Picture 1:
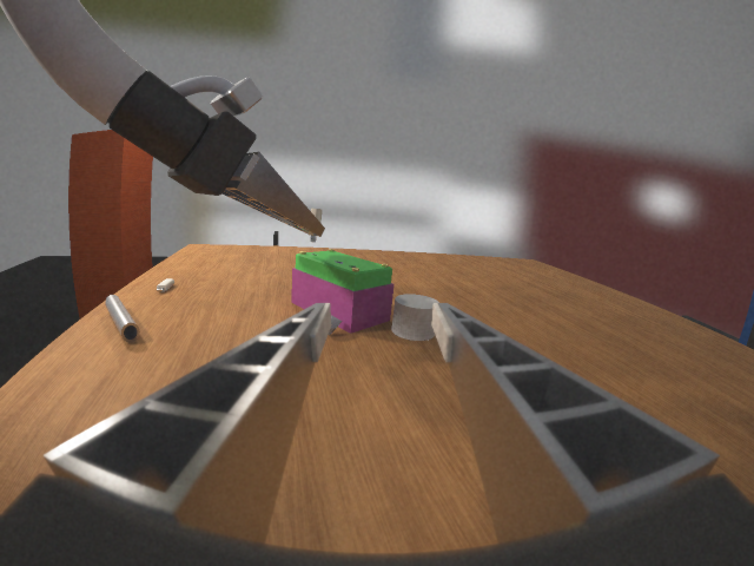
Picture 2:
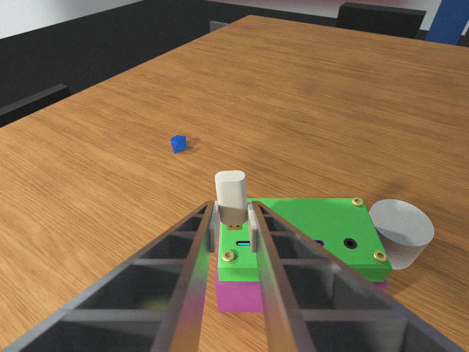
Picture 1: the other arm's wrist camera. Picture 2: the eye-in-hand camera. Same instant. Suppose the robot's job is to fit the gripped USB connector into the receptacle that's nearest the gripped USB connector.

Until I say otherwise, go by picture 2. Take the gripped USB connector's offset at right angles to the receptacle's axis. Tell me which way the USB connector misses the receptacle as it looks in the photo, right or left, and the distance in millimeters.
Left, 4.9 millimeters
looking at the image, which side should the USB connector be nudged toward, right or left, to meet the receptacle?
right
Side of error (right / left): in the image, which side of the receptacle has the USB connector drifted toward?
Left
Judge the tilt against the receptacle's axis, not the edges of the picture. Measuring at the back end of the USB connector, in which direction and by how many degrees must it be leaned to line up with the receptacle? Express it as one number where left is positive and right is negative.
-3.2°
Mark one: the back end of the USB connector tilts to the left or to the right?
left
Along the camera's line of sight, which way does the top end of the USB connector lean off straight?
Away from the camera
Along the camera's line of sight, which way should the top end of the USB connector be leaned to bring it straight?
Toward the camera
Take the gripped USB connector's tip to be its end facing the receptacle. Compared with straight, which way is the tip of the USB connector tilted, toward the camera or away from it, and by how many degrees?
Toward the camera, 6.0°
